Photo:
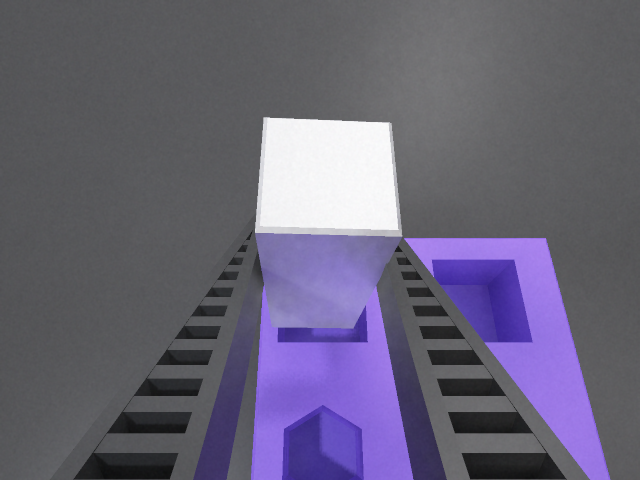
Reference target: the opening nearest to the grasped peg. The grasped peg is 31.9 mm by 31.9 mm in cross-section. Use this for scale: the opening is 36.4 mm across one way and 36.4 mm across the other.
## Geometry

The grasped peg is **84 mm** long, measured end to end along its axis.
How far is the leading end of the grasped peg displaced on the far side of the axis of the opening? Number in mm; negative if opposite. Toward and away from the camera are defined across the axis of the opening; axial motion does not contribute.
+2.1
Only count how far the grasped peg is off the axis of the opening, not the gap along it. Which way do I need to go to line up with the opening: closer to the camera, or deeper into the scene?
Closer to the camera.
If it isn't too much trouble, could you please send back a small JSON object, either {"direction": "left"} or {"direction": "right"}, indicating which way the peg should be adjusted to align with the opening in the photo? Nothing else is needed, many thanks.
{"direction": "right"}
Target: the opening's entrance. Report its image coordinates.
(322, 299)
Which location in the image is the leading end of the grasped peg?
(312, 289)
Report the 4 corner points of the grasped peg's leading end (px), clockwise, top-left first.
(278, 255), (347, 257), (350, 326), (274, 325)
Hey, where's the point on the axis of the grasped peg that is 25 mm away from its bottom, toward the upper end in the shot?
(316, 267)
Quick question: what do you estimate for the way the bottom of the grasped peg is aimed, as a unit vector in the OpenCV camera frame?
[-0.06, 0.44, 0.90]
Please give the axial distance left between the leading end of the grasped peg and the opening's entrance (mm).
5.8
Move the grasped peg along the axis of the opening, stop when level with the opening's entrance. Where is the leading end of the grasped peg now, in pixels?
(313, 294)
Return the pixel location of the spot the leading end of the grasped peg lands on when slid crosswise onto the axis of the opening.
(322, 294)
